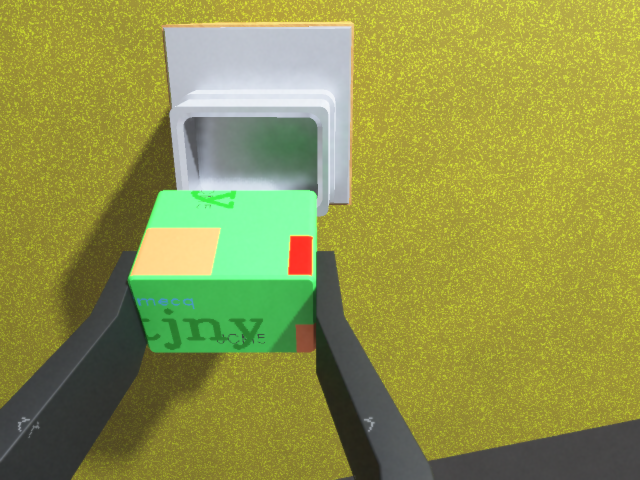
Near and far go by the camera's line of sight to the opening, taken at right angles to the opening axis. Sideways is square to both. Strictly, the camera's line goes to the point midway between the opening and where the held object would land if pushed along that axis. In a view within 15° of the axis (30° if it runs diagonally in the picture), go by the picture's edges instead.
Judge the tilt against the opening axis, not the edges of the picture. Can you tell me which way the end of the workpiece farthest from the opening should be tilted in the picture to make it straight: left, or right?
Left
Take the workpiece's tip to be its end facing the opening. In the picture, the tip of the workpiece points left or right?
left
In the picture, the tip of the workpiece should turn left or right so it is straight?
right
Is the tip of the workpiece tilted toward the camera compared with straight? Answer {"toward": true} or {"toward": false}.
{"toward": true}
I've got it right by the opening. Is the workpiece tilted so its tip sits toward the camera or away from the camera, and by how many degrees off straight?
Tip toward the camera, 16°
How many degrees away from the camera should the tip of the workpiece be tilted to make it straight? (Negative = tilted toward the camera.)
16°
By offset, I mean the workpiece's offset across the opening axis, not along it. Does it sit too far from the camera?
Yes.
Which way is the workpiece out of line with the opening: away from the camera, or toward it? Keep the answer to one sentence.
It is out of line away from the camera.
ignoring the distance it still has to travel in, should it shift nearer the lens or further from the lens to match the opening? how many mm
nearer the lens, 7.0 mm
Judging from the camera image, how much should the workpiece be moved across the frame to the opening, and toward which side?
8.1 mm toward the left
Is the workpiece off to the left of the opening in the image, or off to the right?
It's off to the right.
